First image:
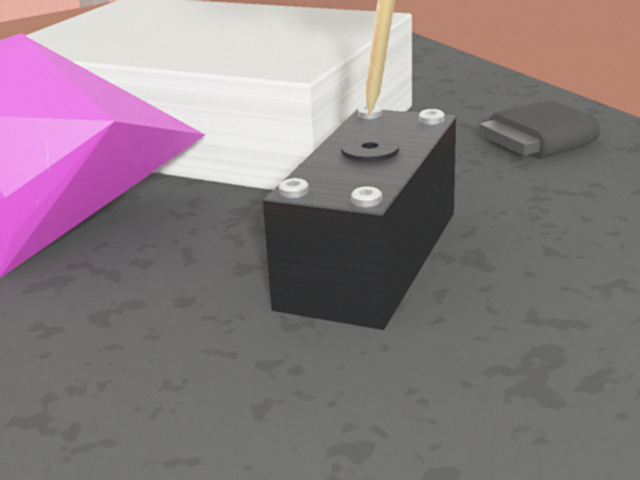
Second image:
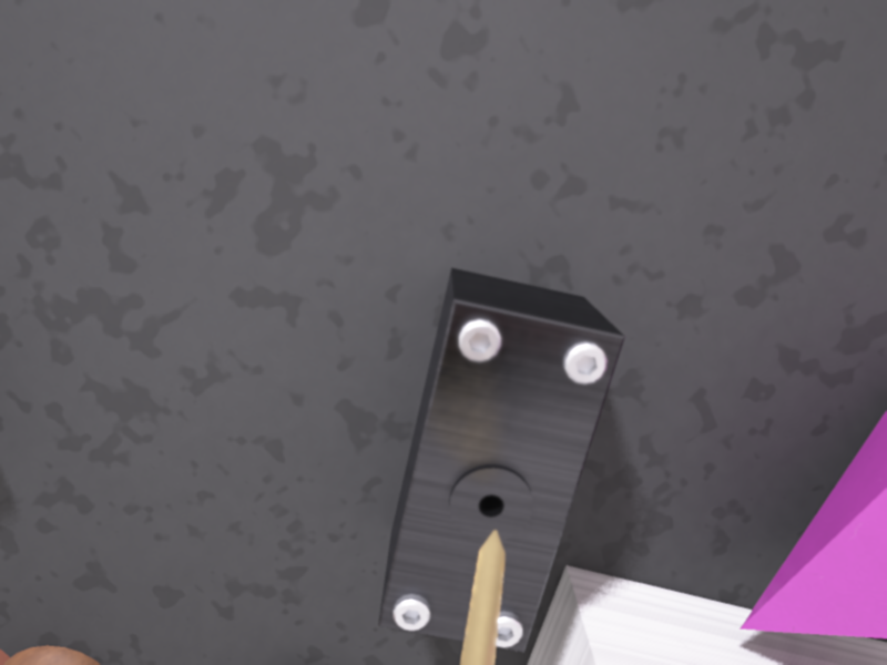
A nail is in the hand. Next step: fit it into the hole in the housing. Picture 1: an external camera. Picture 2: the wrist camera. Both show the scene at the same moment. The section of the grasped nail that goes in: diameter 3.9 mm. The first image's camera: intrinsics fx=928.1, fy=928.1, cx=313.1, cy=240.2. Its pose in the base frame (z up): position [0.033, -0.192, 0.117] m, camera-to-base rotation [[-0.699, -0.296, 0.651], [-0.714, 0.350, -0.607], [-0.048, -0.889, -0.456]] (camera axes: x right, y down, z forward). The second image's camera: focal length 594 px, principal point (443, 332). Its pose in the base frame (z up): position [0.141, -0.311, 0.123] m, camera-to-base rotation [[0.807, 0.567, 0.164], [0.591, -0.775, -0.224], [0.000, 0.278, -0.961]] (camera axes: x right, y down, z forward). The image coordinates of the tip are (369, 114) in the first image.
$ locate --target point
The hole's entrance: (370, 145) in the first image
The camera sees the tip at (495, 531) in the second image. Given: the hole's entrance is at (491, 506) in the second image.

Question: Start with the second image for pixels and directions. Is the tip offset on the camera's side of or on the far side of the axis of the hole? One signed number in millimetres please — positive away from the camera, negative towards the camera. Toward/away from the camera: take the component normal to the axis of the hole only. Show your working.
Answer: The second image: tip at (495, 531), hole at (491, 506)
The first image: tip at (369, 114), hole at (370, 145)
Let g be the gap along the axis, d the offset away from the second image's camera, and s the offset to the right in the second image
s ≈ 0.1 mm
In the second image it looks 4.0 mm out along the axis: 0.54 g + 0.84 d = 4.0
In the first image it looks 7.5 mm out along the axis: 0.93 g + 0.36 d - 0.01 s = 7.5
Solving: g = 8.3 mm, d = -0.6 mm
Final answer: -0.6
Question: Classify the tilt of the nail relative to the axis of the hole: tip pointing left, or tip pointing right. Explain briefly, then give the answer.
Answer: Tip at (495, 531)
20 mm back along its center line: (482, 624)
If it were straight, that would be at (508, 625)
The difference has a component of 25.4 px left
At about 7.78 px/mm, that's 25.4 / 7.78 = 3.3 mm
Its back end leans asin(3.3 / 20) = 9° that way, so its tip points right
Final answer: right
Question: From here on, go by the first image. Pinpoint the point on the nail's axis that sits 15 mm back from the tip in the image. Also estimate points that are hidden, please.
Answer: (378, 56)
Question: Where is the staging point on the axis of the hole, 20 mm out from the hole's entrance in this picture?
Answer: (368, 68)
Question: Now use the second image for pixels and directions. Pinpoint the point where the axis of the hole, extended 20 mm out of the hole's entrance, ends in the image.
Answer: (502, 584)
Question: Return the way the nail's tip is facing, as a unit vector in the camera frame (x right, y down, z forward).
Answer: [0.16, -0.28, 0.95]
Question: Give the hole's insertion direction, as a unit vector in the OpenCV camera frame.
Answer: [0.00, -0.28, 0.96]
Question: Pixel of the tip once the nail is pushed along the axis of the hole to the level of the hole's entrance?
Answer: (491, 503)
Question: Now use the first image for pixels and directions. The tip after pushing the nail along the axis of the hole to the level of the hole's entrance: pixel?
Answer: (369, 146)
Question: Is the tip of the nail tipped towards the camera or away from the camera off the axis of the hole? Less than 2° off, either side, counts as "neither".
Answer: neither
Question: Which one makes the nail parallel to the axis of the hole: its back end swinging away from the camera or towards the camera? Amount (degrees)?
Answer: 1° away
